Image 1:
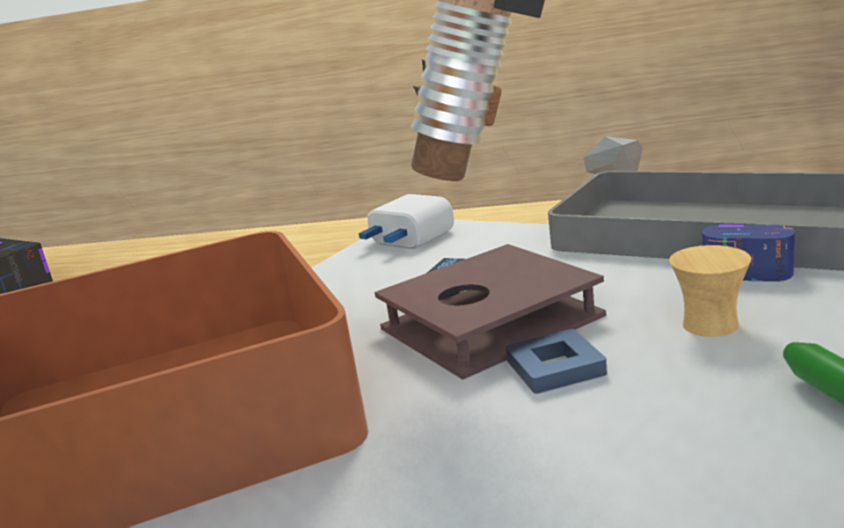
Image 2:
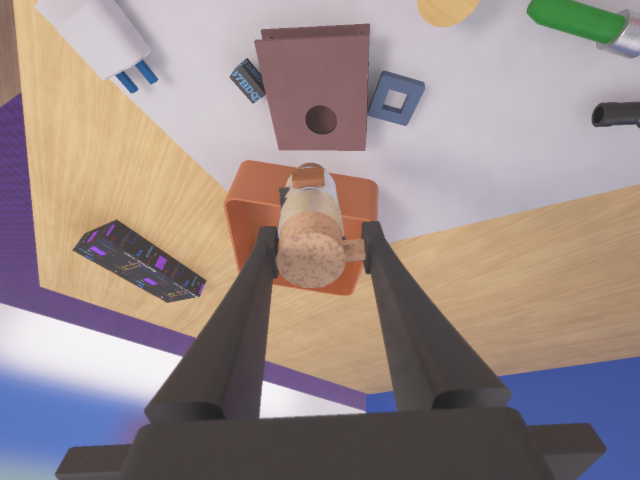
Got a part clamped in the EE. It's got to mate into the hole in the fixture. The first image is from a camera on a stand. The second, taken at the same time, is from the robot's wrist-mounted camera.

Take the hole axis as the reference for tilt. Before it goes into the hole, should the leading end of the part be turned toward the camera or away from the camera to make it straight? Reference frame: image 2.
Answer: toward
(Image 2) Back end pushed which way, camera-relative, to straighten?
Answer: Away from the camera.
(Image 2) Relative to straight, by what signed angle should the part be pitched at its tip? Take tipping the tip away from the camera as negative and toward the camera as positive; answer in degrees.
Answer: +20°
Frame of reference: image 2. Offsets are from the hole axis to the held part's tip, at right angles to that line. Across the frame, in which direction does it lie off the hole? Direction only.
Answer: right
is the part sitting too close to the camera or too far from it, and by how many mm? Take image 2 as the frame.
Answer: too far from the camera, 5 mm
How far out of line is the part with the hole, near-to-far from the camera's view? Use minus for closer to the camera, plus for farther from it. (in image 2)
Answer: +5 mm
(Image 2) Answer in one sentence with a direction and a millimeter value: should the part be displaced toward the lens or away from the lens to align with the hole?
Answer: It should be displaced 5 mm toward the lens.
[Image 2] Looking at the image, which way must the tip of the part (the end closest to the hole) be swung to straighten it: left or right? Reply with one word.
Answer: right
